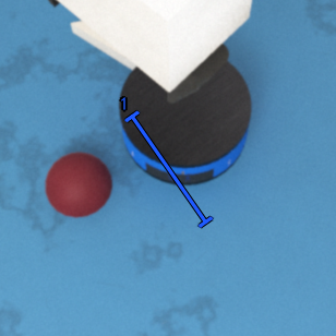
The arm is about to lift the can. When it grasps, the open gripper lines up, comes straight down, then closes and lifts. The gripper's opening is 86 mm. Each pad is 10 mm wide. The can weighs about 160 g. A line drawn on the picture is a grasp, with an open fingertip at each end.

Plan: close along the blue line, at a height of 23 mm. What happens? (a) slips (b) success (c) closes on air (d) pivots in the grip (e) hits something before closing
e
